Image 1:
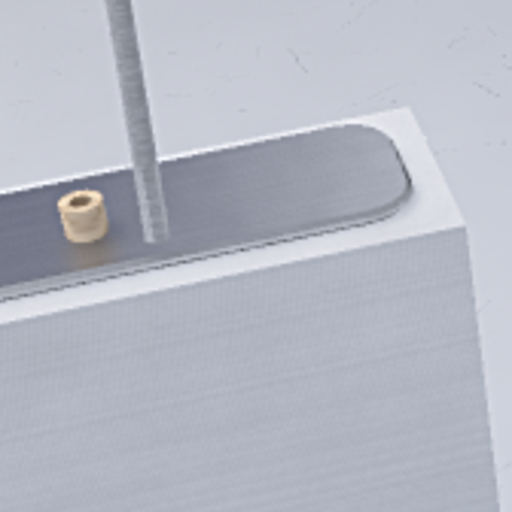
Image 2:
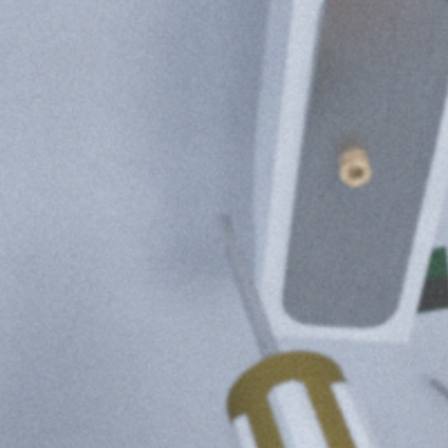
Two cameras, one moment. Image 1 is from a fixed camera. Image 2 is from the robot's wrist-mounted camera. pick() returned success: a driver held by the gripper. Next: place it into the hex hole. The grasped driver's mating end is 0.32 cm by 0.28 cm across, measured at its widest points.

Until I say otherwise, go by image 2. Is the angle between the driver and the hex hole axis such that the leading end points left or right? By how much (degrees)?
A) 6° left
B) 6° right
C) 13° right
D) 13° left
D
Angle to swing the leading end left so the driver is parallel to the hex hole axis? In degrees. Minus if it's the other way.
-13
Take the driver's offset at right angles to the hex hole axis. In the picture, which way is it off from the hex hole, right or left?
left
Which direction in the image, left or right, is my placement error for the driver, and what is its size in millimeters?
Left, 27 mm
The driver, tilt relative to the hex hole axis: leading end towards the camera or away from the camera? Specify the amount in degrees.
towards, 5°
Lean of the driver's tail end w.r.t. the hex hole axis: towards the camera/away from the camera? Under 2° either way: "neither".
away
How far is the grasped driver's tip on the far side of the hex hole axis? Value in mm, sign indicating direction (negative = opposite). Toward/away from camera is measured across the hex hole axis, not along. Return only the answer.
5
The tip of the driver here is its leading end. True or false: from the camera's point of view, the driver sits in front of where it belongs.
False
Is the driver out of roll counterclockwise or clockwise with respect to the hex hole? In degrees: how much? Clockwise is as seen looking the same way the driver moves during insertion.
Hard to tell from this view: somewhere between 1° clockwise and 32° counterclockwise. I'd look again from closer, or from another side.
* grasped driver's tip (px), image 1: (158, 240)
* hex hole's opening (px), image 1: (80, 201)
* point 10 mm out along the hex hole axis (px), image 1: (65, 138)
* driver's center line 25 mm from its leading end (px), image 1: (125, 47)
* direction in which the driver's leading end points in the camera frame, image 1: [0.11, 0.93, 0.35]
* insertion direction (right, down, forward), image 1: [0.11, 0.82, 0.56]
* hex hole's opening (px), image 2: (355, 173)
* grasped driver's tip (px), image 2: (222, 219)
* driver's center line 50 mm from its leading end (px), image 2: (288, 402)
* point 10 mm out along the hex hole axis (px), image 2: (360, 199)
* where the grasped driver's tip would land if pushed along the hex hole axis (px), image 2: (222, 202)
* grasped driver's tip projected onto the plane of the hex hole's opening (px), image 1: (167, 283)
